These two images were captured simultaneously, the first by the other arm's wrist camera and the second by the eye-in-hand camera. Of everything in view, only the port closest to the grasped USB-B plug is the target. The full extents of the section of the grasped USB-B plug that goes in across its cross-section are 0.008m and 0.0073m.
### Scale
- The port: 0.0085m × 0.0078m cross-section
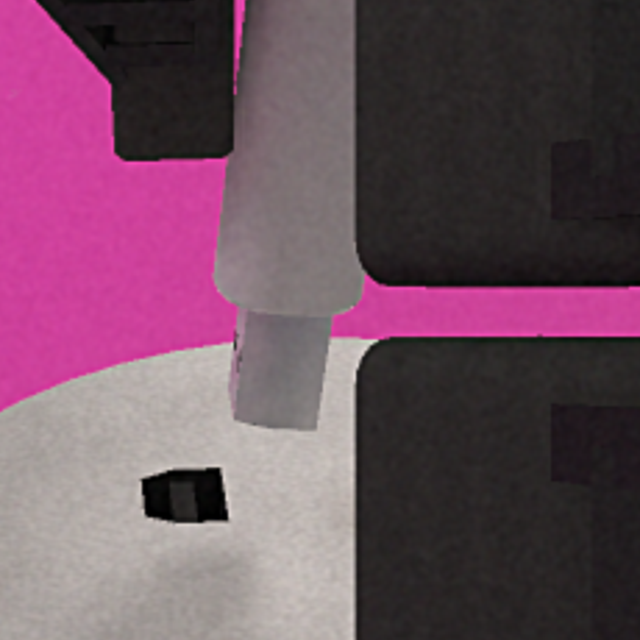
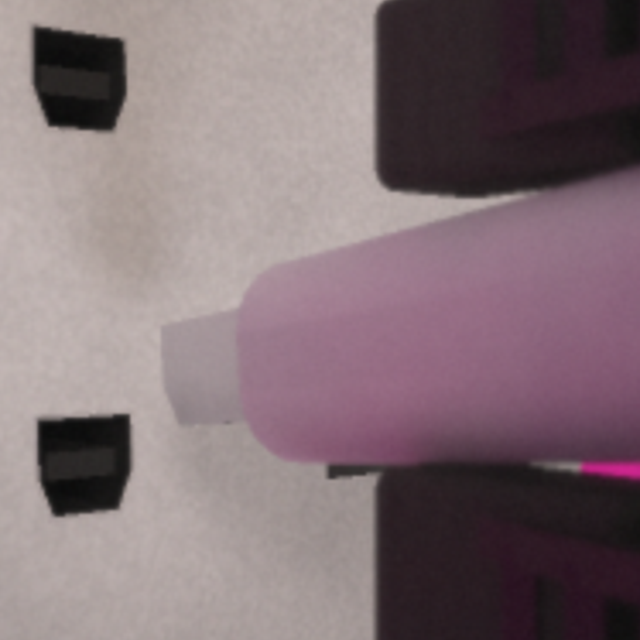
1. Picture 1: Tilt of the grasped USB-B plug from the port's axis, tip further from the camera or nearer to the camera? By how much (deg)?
5° nearer

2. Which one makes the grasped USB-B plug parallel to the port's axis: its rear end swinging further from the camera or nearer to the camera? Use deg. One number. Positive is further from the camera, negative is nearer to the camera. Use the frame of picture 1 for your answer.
-5

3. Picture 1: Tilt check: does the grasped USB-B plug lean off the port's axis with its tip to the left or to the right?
left
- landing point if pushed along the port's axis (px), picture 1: [267, 516]
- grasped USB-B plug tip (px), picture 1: [270, 408]
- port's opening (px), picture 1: [183, 496]
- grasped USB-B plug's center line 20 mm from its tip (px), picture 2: [379, 352]
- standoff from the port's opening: 12.3 mm
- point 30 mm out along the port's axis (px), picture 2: [330, 514]
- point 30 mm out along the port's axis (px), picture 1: [184, 220]
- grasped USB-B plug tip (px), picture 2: [208, 374]
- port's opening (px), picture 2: [85, 465]
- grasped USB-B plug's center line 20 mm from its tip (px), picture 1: [297, 207]
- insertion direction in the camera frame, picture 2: [-0.58, 0.00, 0.82]

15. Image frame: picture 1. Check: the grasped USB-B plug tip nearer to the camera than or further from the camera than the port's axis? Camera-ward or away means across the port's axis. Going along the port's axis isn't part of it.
nearer

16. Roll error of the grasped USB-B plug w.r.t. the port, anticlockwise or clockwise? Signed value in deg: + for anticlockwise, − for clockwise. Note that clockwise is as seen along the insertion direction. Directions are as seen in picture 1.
-1
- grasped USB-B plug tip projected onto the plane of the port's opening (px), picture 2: [123, 370]

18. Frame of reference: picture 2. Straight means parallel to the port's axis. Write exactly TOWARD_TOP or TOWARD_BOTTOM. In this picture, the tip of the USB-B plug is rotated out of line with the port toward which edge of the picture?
TOWARD_BOTTOM

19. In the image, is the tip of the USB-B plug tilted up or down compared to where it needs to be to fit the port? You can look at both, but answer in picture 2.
down
